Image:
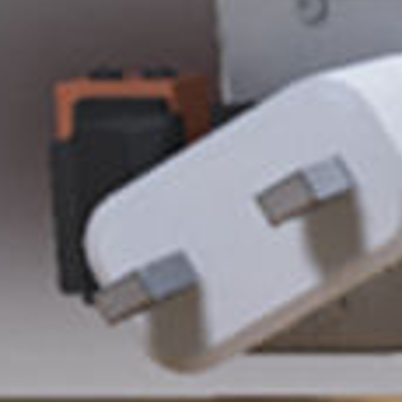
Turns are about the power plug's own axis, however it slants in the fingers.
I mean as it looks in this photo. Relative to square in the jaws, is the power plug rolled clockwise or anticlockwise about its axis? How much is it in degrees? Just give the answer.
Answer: anticlockwise, 29.1°
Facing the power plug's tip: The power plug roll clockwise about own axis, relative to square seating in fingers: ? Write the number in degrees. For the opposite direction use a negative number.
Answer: -29.1
